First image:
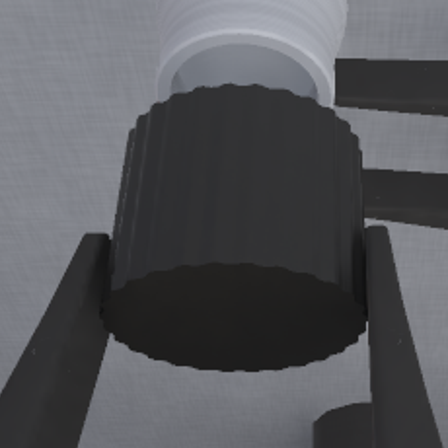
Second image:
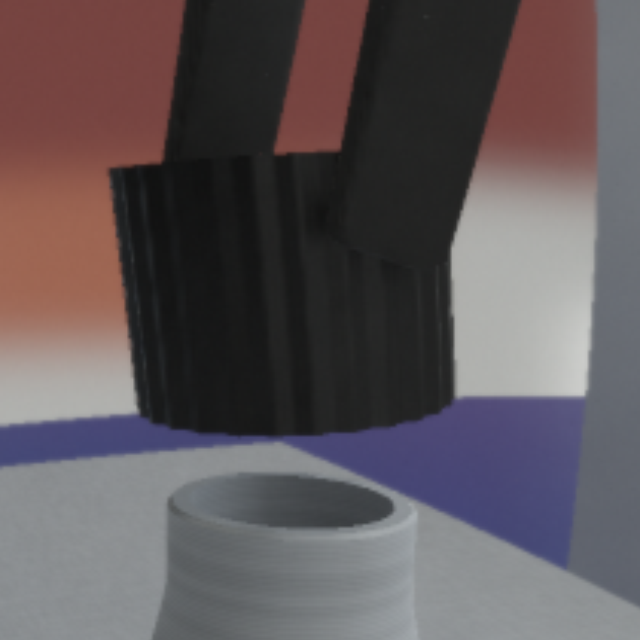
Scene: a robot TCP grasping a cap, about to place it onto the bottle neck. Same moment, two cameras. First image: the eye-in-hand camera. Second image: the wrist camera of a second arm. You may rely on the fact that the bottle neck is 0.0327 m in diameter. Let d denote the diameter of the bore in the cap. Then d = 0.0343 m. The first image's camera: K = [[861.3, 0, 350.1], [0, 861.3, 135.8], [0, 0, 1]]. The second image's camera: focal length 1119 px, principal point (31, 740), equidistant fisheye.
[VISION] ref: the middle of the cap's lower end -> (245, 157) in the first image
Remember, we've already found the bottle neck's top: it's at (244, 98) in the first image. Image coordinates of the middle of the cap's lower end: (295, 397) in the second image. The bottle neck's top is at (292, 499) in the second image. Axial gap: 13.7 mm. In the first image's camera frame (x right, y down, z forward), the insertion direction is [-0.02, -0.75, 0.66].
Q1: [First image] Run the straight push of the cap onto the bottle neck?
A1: Not yet. Swing the cap's rear end 6° nearer to the camera, pivoting on its leading end. Shift the cap 1.0 mm to the left. Then slide it straight on.
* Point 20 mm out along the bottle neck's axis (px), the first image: (237, 184)
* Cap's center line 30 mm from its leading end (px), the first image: (236, 320)
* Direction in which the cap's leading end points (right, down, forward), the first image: [-0.02, -0.81, 0.59]
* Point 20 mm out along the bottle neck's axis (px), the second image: (296, 346)
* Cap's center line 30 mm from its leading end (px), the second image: (275, 158)
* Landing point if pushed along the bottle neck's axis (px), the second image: (293, 501)
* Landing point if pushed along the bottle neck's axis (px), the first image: (250, 99)
